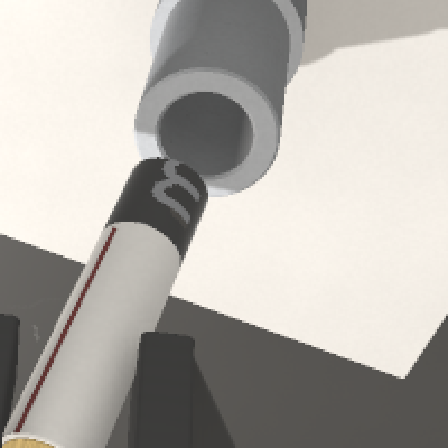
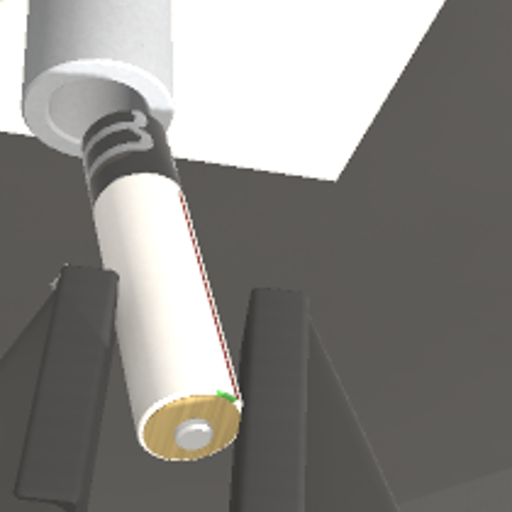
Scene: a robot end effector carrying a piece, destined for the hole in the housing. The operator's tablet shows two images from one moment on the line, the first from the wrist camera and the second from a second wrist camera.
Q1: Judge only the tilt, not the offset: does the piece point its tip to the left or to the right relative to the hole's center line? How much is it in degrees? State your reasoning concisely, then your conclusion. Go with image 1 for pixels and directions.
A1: Tip at [169, 186]
30 mm back along its center line: [88, 365]
If it were straight, that would be at [133, 332]
The difference has a component of 37.8 px to the left
At about 9.15 px/mm, that's 37.8 / 9.15 = 4.1 mm
Its tail end leans asin(4.1 / 30) = 8° that way, so its tip points to the right
Answer: Right, 8 degrees
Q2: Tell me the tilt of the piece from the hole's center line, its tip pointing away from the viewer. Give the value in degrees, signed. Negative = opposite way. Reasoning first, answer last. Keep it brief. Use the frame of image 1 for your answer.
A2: If it were straight, the piece would be seen about 32° from end-on
It's seen about 46° from end-on
Its tail end leans 46 - 32 = 14° away from the viewer, so its tip points toward the viewer
Answer: -14
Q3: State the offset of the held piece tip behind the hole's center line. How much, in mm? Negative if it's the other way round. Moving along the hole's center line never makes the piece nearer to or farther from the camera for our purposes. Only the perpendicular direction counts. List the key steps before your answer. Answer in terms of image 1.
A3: Image 1: tip at [169, 186], hole at [205, 136]
Image 2: tip at [123, 143], hole at [97, 113]
Let g be the gap along the axis, d the offset away from image 1's camera, and s the offset to the right in image 1
s ≈ -3.1 mm
In image 1 it looks 7.2 mm out along the axis: 0.49 g + 0.87 d + 0.02 s = 7.2
In image 2 it looks 3.5 mm out along the axis: 0.76 g - 0.64 d - 0.02 s = 3.5
Solving: g = 7.8 mm, d = 3.9 mm
Answer: 3.9
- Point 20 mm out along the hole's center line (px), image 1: [188, 218]
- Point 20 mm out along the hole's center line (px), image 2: [94, 245]
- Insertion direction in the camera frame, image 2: [-0.03, -0.83, 0.56]
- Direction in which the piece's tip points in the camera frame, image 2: [-0.19, -0.67, 0.72]
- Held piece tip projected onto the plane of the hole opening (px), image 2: [124, 94]
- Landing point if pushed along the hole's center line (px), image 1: [177, 156]
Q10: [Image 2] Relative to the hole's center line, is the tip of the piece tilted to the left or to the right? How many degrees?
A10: Left, 9 degrees
